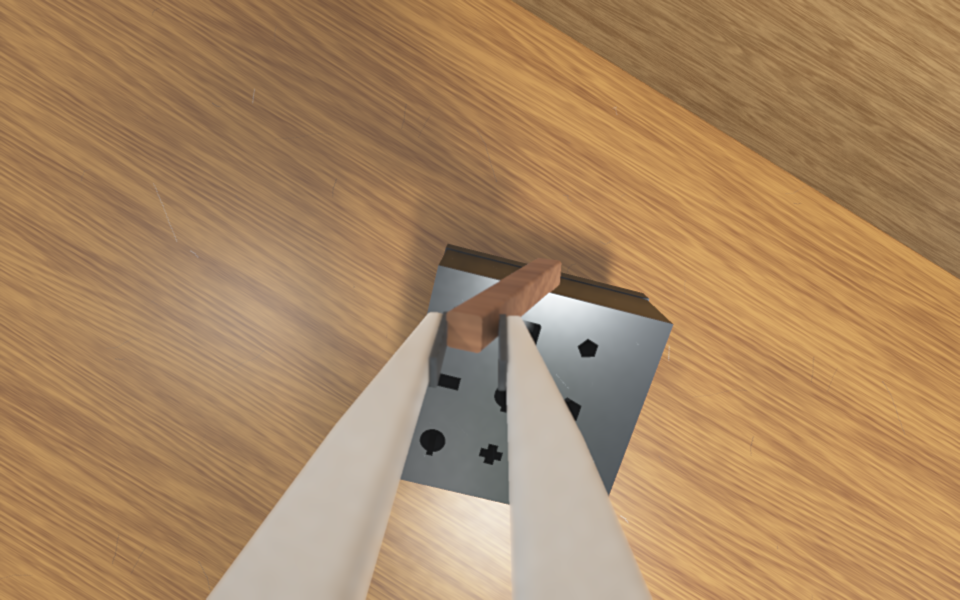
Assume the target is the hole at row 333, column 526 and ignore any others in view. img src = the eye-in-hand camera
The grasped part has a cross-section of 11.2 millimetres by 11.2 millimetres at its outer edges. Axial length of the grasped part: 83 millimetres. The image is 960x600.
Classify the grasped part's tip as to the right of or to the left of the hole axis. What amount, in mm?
Right, 16.4 mm
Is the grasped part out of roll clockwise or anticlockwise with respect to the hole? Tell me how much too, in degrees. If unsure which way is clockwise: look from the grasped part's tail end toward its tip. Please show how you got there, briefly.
Across its tip, its midline runs from (546, 284) to (548, 259)
Matched to the hole, that would run from (544, 283) to (551, 259)
So it's rolled about 12° anticlockwise
So: Anticlockwise, 12°
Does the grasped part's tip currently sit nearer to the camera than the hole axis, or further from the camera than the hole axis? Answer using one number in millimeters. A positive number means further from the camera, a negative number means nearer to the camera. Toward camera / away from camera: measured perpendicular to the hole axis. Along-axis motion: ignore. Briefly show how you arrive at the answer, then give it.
Tip at (547, 271), hole at (526, 333)
Gap along the axis ≈ 3.9 mm
Pushed straight in, it lands at (546, 270)
Its miss has a component of 55.8 px nearer to the camera
Scale that way ≈ 2.17 px/mm
Offset = 55.8 / 2.17 = 25.7 mm
So: -25.7
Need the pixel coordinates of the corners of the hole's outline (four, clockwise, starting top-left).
(516, 318), (542, 324), (535, 348), (510, 342)
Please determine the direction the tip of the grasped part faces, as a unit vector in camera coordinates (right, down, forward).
[0.41, -0.26, 0.88]
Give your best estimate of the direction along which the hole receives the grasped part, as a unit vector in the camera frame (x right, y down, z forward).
[0.03, -0.27, 0.96]
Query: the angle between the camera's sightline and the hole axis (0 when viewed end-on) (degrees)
20°
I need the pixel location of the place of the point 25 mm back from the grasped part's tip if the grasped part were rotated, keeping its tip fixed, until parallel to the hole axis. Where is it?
(554, 286)
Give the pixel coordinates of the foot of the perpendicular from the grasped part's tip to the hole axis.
(526, 336)
